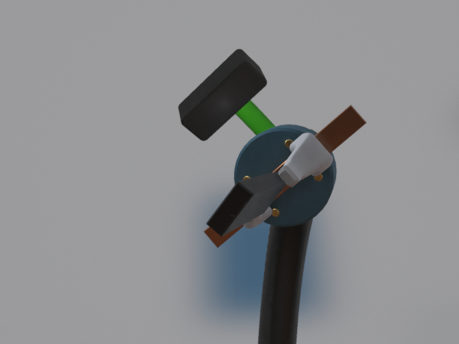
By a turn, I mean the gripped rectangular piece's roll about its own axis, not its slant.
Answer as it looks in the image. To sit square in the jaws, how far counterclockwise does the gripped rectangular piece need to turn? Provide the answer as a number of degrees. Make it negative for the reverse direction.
-12.1

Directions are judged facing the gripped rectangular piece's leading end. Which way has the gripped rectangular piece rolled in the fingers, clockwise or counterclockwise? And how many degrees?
Counterclockwise, 12.1°

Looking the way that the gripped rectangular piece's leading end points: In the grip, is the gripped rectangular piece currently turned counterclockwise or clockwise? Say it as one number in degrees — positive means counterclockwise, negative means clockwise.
-12.1
